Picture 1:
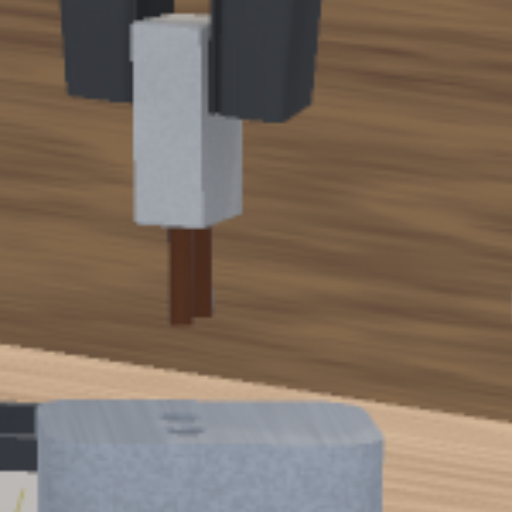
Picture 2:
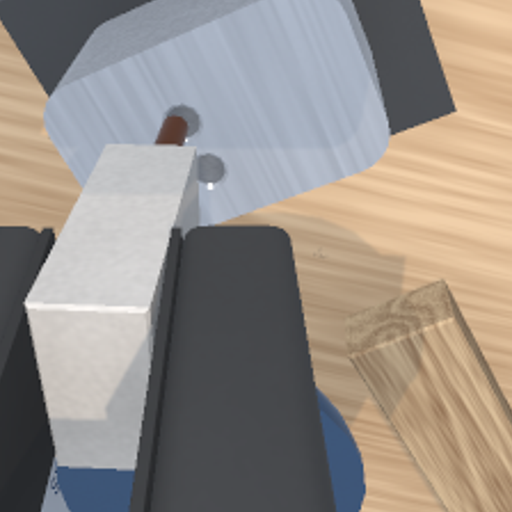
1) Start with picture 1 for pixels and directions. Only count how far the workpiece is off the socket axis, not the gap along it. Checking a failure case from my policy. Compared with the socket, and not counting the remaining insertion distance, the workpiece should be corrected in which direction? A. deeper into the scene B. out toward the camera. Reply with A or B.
B
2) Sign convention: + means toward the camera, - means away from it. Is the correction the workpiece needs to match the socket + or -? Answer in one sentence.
The correction is +.
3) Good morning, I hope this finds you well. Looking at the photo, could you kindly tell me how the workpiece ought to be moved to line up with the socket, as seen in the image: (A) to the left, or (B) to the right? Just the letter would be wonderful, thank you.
A
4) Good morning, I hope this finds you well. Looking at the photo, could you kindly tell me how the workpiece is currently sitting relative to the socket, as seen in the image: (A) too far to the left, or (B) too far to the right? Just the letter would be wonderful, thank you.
B
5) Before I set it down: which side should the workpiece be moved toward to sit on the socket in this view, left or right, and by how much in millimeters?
Left, 1 millimeter
